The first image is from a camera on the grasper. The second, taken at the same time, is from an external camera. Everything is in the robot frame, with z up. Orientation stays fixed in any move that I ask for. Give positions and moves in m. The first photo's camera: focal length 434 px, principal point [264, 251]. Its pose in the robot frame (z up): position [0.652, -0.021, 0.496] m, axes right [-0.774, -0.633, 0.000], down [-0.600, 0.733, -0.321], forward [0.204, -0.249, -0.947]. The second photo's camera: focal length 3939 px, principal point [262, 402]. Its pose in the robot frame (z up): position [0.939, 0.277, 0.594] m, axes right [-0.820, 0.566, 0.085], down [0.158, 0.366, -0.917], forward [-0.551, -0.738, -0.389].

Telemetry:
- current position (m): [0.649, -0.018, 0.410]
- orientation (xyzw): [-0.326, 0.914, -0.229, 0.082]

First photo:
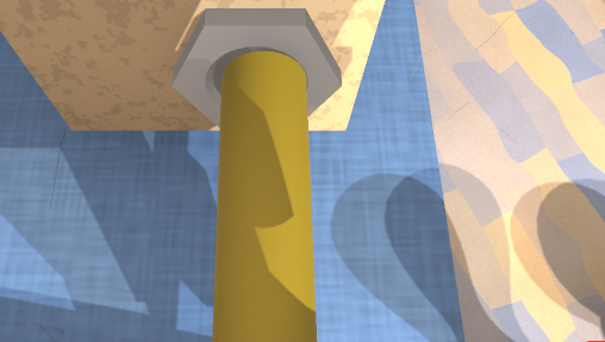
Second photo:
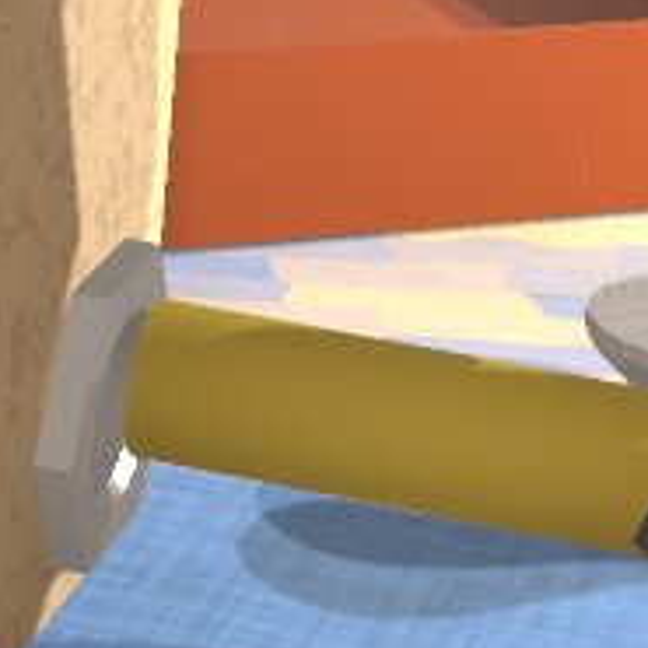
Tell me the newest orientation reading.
[-0.326, 0.914, -0.229, 0.082]
